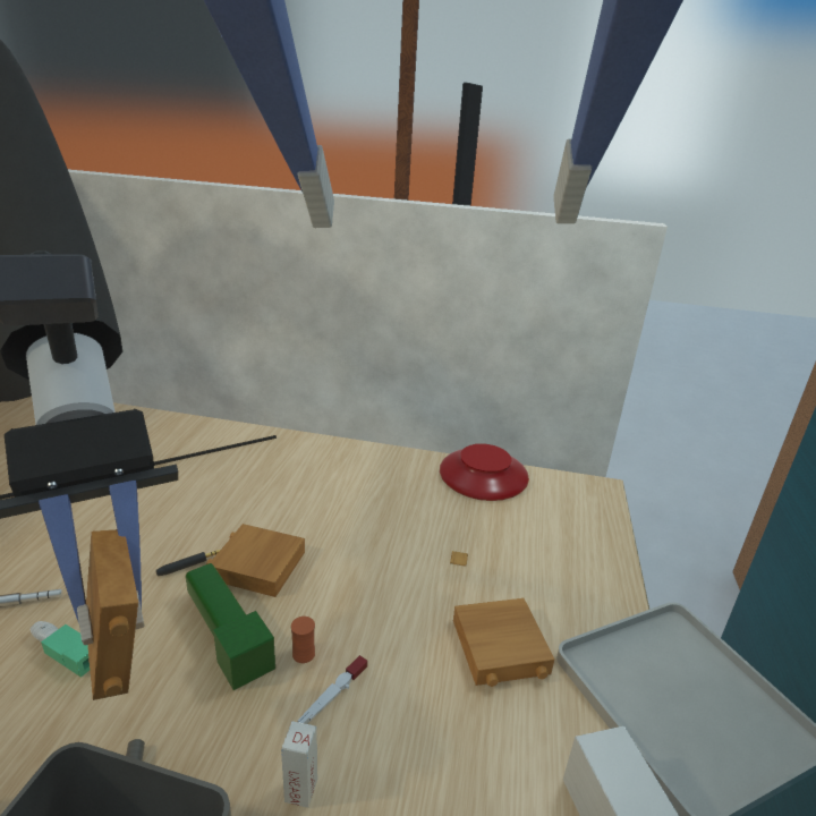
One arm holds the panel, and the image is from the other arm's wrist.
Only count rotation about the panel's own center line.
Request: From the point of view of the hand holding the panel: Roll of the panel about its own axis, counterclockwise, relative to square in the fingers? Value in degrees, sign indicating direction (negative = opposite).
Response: 12
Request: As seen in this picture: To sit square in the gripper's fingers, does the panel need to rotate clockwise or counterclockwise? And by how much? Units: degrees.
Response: Counterclockwise, 12 degrees
